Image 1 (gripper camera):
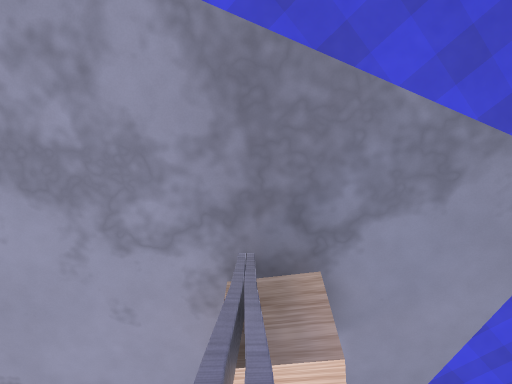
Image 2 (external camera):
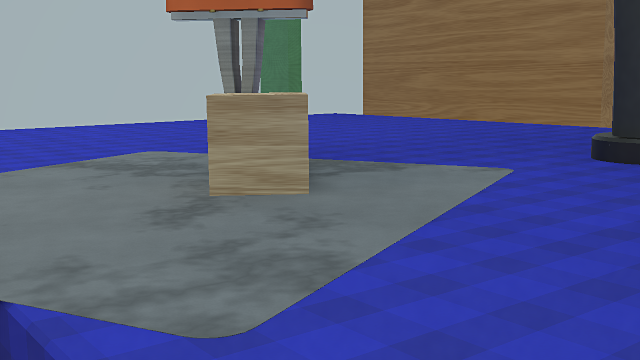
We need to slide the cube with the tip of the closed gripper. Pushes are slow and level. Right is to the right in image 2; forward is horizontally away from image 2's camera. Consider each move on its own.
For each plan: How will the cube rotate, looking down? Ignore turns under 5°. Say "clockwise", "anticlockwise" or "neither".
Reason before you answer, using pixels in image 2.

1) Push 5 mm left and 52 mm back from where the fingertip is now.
Center of mass: (260, 140)
Path: (243, 161) to (227, 171)
Looking along the push, its line passes 21 mm right of the center of mass.
Pushing on the right turns it counterclockwise.
Answer: anticlockwise

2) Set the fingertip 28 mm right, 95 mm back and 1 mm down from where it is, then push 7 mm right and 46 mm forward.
Center of mass: (260, 140)
Path: (273, 181) to (288, 170)
Looking along the push, its line passes 18 mm right of the center of mass.
Pushing on the right turns it counterclockwise.
Answer: anticlockwise

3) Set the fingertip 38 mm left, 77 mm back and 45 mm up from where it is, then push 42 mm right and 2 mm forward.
Center of mass: (260, 140)
Path: (165, 104) to (235, 103)
Looking along the push, its line passes 27 mm right of the center of mass.
Pushing on the right turns it counterclockwise.
Answer: anticlockwise

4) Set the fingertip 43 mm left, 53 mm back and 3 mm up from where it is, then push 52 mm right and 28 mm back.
Center of mass: (260, 140)
Path: (168, 167) to (242, 172)
Looking along the push, its line passes 34 mm right of the center of mass.
Pushing on the right turns it counterclockwise.
Answer: anticlockwise
